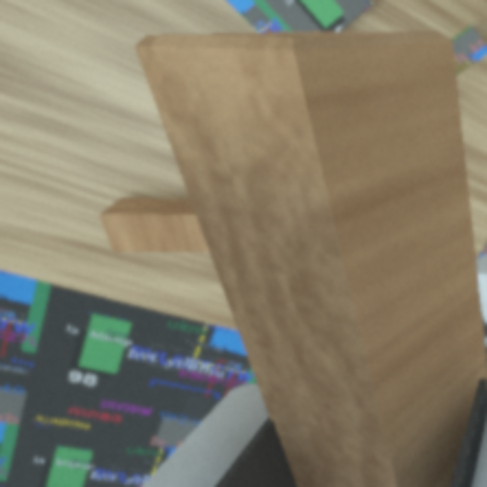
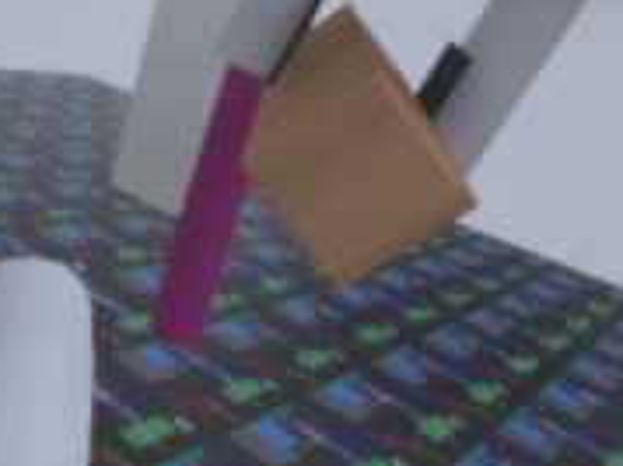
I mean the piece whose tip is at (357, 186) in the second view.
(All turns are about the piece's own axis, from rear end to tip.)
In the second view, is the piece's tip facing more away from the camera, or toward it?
Toward

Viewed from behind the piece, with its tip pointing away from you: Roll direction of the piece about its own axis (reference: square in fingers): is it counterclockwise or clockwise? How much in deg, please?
Counterclockwise, 24.4°
